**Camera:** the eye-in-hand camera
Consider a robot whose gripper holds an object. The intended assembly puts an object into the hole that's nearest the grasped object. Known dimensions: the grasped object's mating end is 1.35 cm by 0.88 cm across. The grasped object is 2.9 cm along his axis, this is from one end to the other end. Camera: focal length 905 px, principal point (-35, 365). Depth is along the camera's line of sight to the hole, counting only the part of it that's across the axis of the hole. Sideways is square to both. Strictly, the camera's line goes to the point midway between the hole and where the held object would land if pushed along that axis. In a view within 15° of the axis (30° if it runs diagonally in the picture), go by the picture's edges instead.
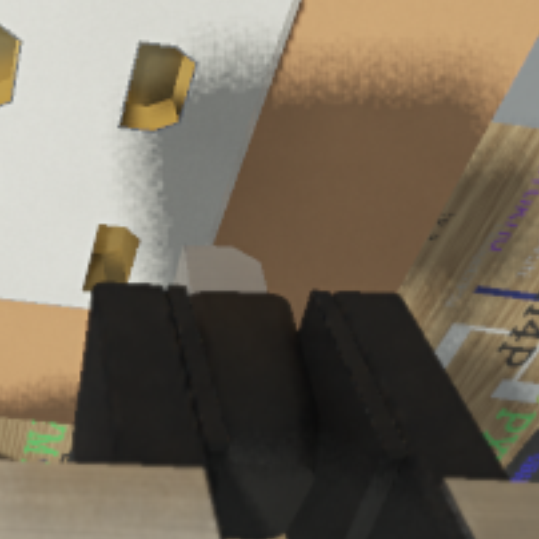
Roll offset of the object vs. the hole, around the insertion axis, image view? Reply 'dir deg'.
ccw 5
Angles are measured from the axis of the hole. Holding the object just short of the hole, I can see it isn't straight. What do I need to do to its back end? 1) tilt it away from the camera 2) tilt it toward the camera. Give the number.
2
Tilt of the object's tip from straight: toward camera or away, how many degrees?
Toward, 6°
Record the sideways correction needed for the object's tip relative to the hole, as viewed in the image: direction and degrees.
Left, 3°
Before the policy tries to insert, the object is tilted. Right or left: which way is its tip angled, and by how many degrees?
Right, 3 degrees
